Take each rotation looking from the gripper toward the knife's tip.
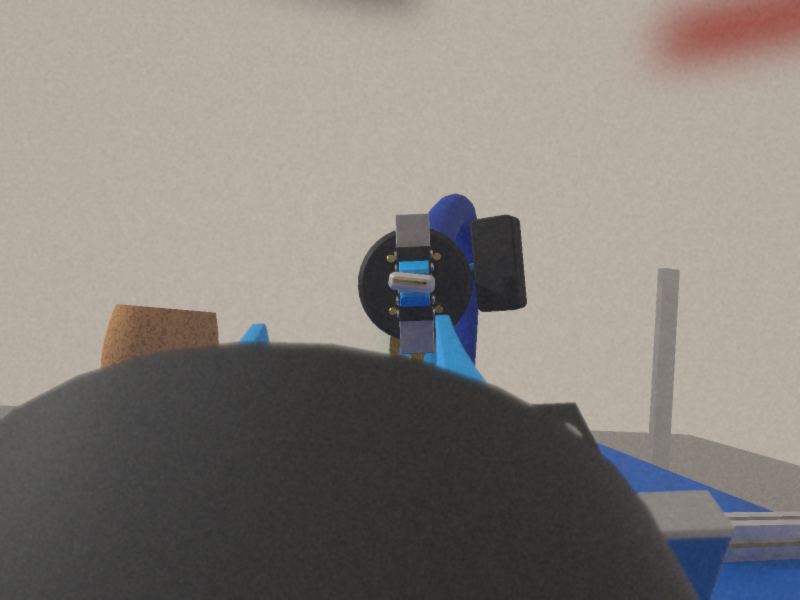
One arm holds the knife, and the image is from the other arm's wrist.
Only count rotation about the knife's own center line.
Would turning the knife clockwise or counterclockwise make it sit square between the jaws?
clockwise

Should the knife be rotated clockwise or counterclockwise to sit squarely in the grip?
clockwise
